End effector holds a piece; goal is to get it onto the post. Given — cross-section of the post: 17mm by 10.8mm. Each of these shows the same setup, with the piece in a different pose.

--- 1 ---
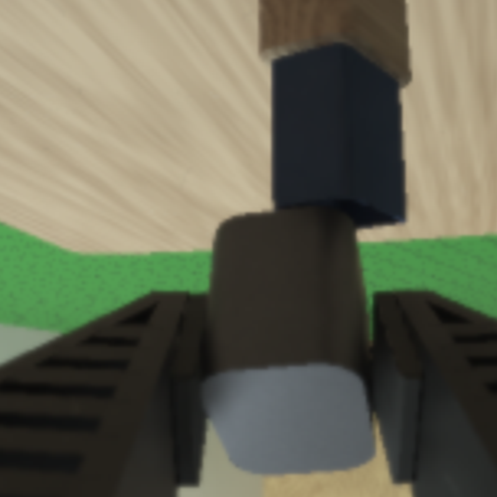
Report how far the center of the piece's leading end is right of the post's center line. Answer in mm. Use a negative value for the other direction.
-6.0

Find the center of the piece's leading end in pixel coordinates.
(294, 272)

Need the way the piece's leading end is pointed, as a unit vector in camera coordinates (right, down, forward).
[0.03, -0.65, 0.76]

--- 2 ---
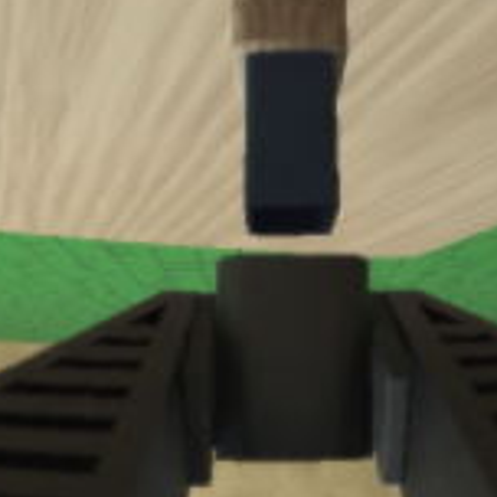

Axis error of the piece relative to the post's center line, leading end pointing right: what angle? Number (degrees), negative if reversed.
0.0

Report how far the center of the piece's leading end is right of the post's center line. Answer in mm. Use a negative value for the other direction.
0.0

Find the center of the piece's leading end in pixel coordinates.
(291, 270)

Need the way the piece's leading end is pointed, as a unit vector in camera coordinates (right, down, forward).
[0.00, -0.95, 0.31]
